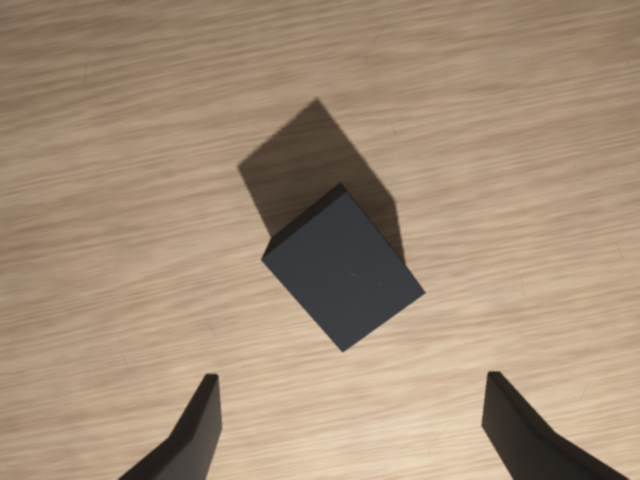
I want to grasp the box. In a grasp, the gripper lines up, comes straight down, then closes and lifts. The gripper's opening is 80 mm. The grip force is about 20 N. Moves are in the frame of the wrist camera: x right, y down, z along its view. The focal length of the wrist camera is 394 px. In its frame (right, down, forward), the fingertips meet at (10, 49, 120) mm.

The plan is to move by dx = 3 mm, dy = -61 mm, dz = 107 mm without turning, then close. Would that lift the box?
No.

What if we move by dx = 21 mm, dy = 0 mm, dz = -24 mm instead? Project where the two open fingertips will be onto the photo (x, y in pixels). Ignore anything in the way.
(283, 443) and (611, 439)
